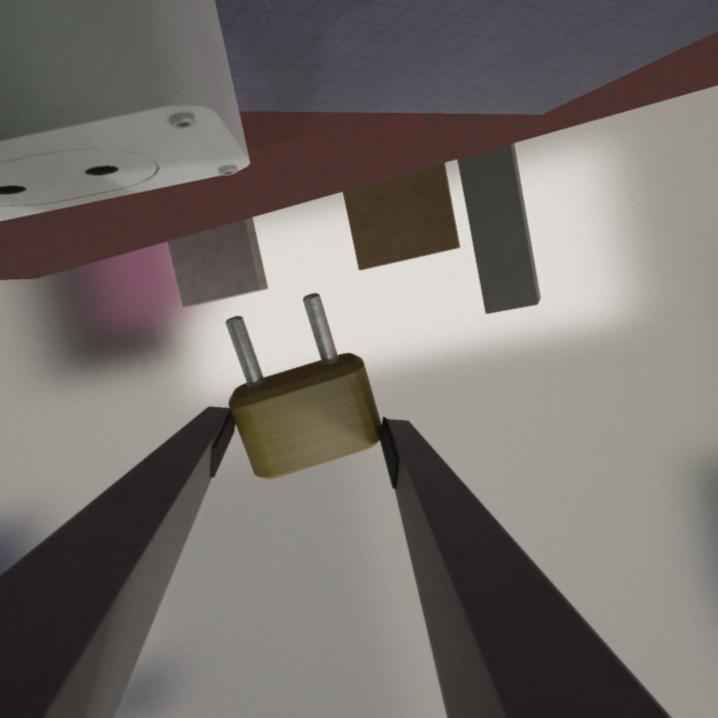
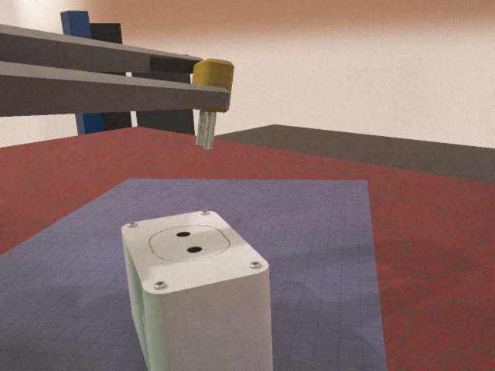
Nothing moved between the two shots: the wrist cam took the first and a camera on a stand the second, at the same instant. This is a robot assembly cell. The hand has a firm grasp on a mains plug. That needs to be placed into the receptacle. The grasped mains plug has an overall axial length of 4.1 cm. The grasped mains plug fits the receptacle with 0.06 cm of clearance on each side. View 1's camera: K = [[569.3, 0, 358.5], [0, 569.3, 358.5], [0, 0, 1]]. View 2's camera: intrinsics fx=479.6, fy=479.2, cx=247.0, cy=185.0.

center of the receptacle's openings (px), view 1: (55, 180)
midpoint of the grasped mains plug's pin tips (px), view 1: (272, 306)
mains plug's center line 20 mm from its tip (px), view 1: (296, 382)
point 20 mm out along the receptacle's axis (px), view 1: (80, 279)
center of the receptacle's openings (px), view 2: (188, 241)
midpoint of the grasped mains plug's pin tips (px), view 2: (203, 147)
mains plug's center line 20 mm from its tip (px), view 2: (208, 106)
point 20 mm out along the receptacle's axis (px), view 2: (184, 196)
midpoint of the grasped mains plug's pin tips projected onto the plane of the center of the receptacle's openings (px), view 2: (208, 211)
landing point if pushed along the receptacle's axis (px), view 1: (241, 167)
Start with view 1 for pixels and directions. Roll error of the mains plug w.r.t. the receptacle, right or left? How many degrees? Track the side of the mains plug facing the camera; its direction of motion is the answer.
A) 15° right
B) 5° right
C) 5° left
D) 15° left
B
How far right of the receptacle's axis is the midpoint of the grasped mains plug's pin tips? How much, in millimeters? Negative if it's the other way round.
+38.0
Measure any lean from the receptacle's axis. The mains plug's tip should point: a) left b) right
b
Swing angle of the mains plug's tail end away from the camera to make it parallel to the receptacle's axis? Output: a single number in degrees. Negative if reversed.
-11
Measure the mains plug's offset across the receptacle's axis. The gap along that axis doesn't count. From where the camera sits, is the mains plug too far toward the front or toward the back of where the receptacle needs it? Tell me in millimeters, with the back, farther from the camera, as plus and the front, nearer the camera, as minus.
+9.0 mm
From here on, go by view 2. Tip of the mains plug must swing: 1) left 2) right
2
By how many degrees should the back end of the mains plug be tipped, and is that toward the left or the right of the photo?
11°, toward the left.
